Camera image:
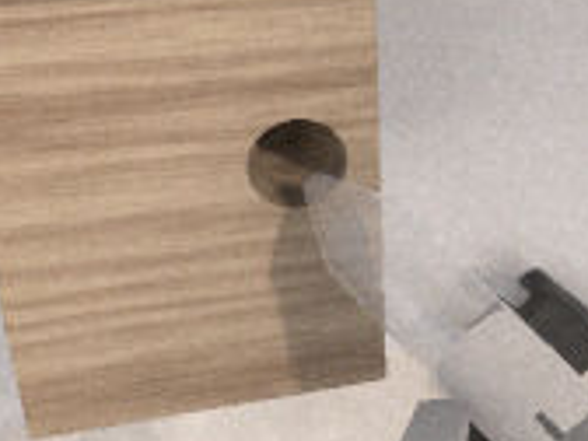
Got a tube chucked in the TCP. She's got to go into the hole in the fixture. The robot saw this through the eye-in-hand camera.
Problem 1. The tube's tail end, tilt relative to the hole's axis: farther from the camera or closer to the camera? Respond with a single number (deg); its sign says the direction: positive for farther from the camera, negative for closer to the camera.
26
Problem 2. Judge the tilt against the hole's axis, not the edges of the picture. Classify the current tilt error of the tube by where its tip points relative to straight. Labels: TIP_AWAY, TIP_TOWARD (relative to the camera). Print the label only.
TIP_TOWARD
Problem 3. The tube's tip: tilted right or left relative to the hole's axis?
left
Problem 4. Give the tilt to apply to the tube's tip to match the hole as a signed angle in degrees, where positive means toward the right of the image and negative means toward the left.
+23°
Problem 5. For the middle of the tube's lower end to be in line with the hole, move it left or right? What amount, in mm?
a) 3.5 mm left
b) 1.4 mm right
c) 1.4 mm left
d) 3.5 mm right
c
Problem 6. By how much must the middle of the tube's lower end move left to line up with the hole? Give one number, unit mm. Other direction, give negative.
1.4
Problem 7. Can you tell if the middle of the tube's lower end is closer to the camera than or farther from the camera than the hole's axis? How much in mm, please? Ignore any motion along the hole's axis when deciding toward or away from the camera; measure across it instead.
farther, 2.6 mm
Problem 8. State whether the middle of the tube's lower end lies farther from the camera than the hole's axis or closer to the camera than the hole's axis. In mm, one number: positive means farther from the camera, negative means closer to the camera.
2.6
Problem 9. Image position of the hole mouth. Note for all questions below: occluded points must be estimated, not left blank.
(297, 164)
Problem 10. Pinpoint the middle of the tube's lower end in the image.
(312, 182)
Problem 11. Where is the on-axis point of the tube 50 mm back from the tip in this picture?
(520, 393)
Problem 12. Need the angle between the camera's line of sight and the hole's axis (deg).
28°
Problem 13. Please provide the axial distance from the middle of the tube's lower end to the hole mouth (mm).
2.4 mm
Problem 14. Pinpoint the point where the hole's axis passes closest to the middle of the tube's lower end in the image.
(299, 170)
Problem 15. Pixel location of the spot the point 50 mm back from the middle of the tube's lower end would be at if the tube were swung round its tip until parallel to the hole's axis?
(368, 368)
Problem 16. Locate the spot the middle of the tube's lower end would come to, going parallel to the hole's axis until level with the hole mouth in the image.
(310, 175)
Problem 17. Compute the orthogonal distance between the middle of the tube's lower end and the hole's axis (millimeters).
3.0 mm
